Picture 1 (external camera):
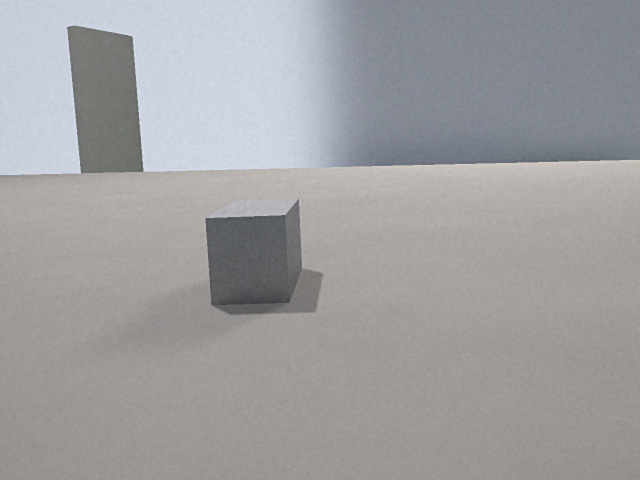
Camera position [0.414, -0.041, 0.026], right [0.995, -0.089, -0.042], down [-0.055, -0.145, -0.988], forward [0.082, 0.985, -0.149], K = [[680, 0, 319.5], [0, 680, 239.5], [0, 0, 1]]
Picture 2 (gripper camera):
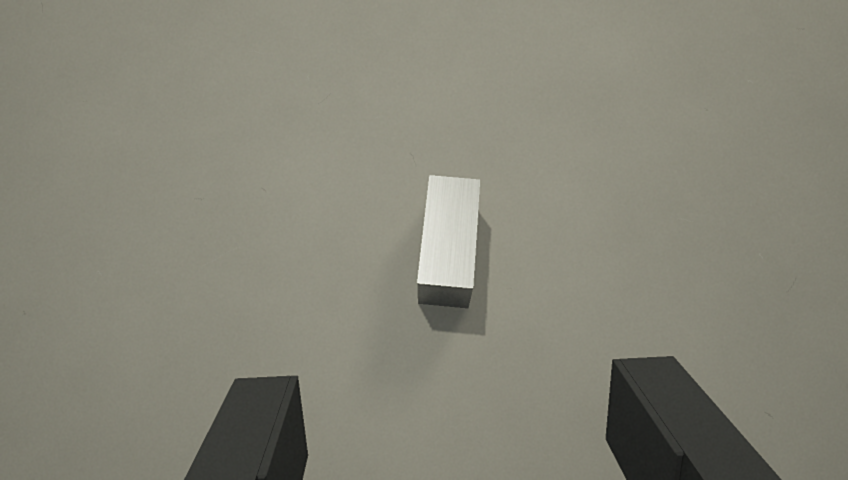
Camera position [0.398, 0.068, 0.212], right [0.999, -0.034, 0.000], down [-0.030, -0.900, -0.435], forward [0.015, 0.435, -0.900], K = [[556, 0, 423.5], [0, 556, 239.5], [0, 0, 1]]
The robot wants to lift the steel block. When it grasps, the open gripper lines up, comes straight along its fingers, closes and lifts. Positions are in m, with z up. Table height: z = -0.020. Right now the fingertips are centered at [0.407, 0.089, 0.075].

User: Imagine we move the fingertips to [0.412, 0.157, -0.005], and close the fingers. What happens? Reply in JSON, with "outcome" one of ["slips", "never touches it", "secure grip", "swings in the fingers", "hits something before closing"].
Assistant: {"outcome": "secure grip"}
